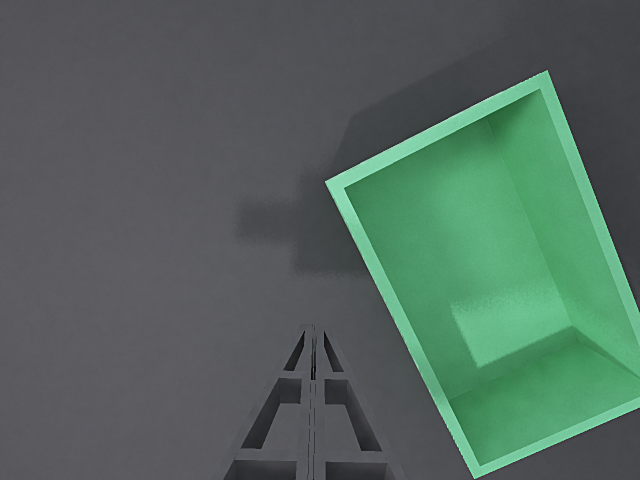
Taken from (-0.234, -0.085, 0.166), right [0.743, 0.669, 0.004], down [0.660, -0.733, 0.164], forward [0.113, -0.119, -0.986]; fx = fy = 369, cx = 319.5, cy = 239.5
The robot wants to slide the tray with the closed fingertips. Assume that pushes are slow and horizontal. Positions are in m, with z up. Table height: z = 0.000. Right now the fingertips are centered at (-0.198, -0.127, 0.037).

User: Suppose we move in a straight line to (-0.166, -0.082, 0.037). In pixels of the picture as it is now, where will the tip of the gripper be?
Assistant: (461, 299)

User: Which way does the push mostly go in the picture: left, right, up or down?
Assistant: right

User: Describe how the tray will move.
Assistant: It slides along with almost no turn.

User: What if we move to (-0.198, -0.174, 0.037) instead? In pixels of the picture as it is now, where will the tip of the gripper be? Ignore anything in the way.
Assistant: (233, 416)
